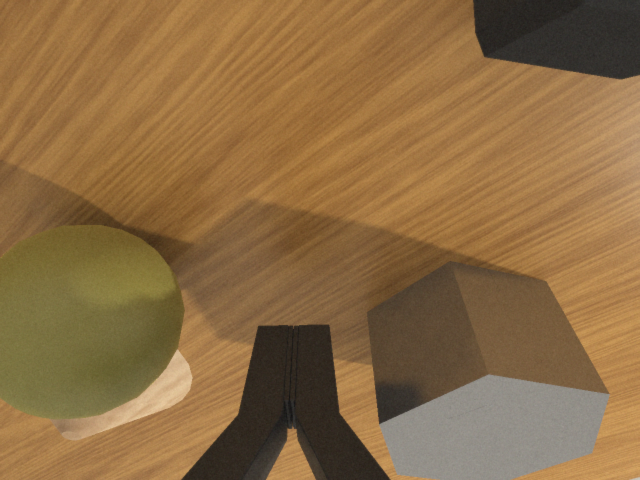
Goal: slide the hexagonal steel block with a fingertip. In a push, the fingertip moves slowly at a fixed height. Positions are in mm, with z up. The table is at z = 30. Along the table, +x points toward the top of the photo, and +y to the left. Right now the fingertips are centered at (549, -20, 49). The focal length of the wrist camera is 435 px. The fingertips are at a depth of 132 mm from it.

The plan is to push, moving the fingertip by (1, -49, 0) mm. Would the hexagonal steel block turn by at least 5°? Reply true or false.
true

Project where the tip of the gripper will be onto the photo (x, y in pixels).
(457, 338)

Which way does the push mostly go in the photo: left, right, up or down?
right

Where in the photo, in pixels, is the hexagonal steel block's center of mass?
(471, 377)

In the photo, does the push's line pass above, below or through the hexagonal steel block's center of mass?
Above it

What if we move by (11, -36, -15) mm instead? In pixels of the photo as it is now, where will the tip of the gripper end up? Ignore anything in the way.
(410, 278)

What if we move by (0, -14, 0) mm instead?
(341, 340)
